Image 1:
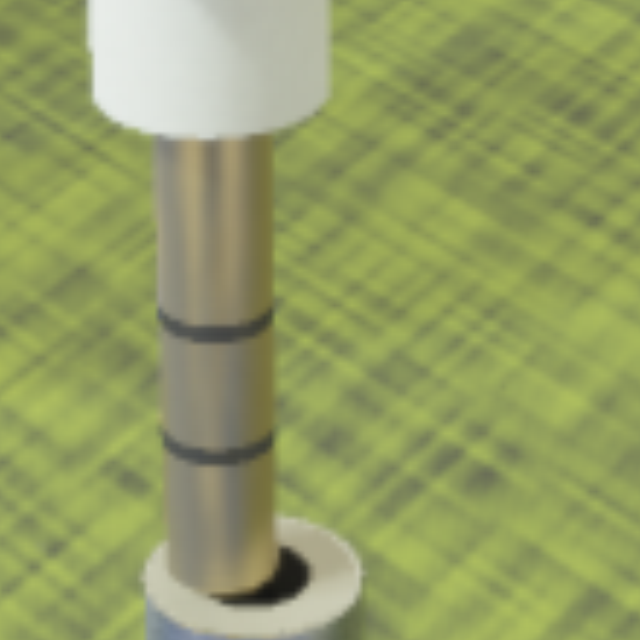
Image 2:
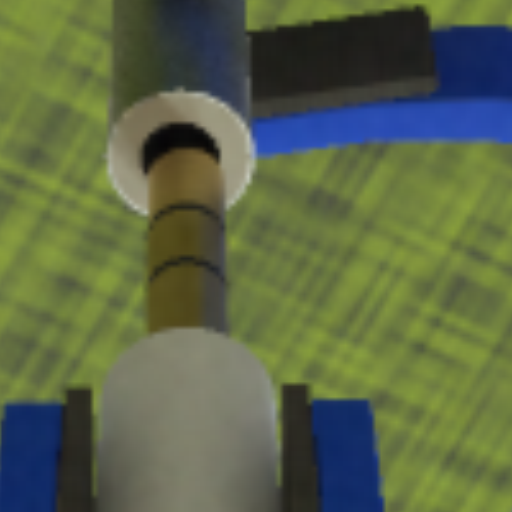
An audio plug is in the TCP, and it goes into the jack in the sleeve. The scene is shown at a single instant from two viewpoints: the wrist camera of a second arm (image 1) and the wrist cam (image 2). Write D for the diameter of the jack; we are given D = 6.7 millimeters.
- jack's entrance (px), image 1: (252, 574)
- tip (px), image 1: (222, 575)
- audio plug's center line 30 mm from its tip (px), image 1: (211, 88)
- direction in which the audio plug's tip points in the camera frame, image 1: [0.02, 0.95, 0.32]
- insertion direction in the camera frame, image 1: [0.01, 0.95, 0.32]
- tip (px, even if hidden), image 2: (186, 175)
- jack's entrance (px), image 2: (180, 157)
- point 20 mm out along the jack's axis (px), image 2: (181, 299)
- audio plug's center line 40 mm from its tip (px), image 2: (188, 497)
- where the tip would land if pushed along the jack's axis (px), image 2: (186, 175)
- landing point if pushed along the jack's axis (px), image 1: (222, 577)
